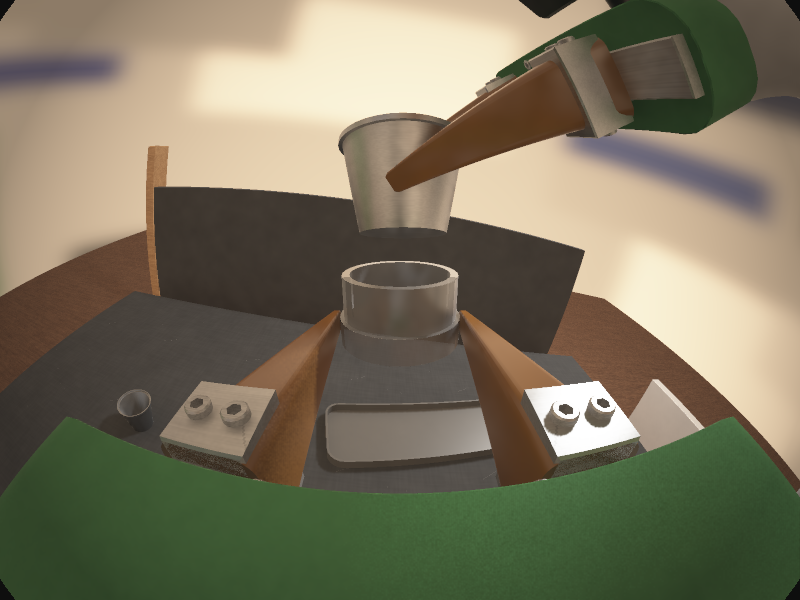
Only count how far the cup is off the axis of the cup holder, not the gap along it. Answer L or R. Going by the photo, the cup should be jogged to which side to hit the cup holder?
L
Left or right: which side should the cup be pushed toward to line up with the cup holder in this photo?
left
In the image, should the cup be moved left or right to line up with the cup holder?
Left
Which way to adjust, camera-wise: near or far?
Near.
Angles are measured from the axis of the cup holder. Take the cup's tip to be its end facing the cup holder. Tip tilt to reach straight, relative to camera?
14° away from the camera.
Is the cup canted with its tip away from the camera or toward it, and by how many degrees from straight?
Tip toward the camera, 14°
